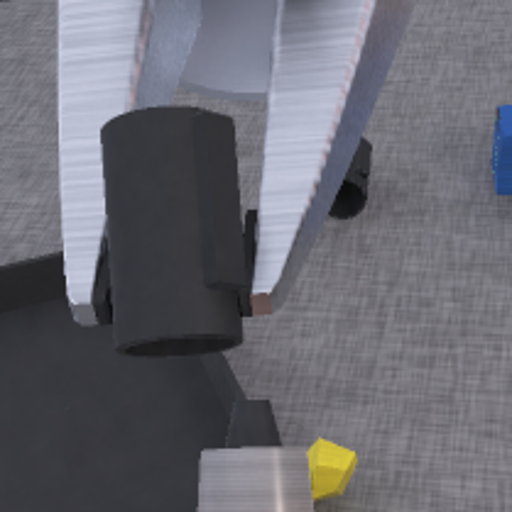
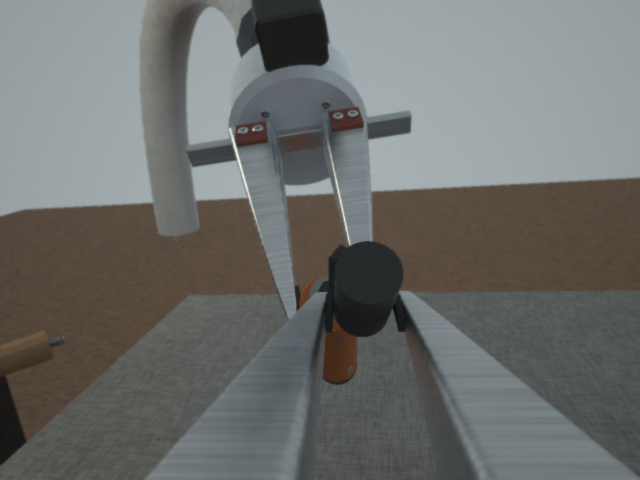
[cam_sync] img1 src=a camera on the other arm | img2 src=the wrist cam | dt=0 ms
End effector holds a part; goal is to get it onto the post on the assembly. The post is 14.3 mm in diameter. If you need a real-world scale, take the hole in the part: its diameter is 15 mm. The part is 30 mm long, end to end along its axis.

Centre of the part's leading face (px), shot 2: (361, 310)
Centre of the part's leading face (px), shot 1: (179, 347)
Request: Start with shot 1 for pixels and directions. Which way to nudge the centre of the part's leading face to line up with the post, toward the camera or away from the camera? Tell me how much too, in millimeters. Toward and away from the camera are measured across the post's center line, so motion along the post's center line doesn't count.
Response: Toward, 13 mm
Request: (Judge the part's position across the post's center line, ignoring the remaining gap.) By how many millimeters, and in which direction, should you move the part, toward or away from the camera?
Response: 13 mm toward the camera
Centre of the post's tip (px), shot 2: (327, 286)
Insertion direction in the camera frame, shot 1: [0.03, 1.00, -0.05]
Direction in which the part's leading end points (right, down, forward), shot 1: [0.07, 1.00, -0.07]
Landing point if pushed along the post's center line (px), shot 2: (360, 318)
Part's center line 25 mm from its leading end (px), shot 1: (166, 165)
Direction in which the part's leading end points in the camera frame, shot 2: [0.01, 0.46, 0.89]
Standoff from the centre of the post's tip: 9 mm
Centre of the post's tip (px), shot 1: (252, 401)
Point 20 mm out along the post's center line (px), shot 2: (323, 261)
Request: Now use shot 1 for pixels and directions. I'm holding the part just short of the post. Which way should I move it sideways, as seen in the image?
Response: Right.
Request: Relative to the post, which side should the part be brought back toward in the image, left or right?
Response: Right
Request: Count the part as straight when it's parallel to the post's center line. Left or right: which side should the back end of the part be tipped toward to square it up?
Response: Right
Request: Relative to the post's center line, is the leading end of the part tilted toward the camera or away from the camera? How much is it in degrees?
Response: Toward, 1°
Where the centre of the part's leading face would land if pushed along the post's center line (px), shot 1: (181, 411)
